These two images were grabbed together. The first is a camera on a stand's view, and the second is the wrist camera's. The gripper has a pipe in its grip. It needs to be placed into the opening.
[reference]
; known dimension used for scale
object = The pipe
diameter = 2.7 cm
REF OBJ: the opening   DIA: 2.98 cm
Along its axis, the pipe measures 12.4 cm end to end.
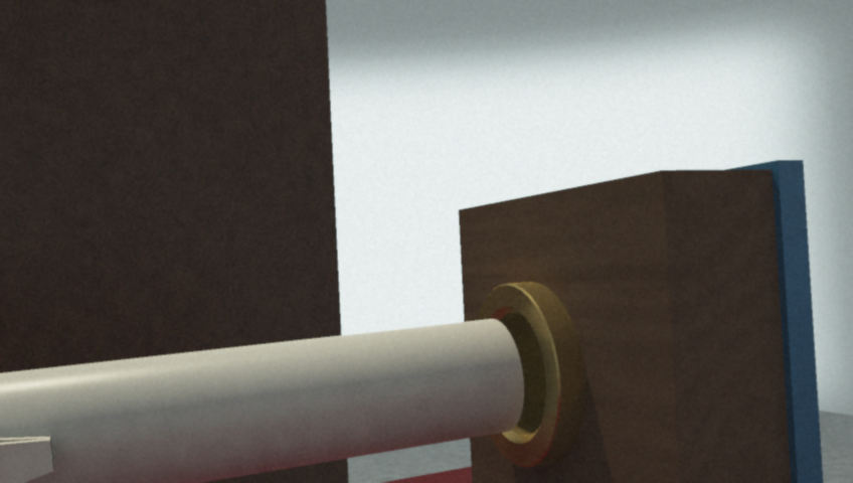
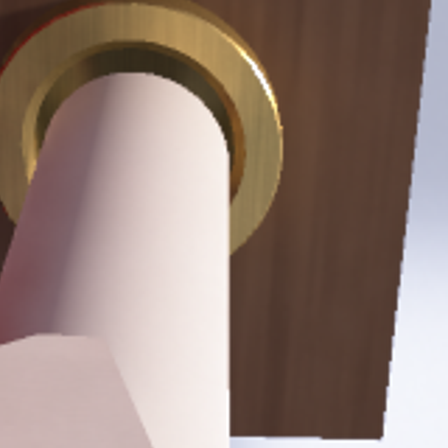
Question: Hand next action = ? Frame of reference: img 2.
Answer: It's lined up and straight, so slide it straight in.
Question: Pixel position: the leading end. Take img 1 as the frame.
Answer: [497, 374]
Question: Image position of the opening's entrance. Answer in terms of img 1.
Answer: [511, 374]
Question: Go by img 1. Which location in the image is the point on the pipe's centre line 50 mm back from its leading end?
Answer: [292, 403]
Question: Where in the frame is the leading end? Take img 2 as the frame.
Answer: [136, 164]
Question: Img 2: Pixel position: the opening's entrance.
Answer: [134, 151]
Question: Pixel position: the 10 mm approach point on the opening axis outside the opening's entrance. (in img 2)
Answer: [133, 175]
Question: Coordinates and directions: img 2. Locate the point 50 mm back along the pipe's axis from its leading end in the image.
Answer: [114, 303]
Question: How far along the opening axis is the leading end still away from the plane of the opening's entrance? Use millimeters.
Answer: 4.0 mm
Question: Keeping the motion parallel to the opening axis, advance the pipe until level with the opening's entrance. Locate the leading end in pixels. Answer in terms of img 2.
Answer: [136, 154]
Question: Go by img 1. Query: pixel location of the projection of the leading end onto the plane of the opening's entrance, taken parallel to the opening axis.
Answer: [511, 373]
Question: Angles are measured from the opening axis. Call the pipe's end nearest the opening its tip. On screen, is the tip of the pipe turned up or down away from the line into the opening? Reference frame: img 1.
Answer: up
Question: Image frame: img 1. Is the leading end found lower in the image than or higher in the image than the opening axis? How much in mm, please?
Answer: Higher, 0.2 mm
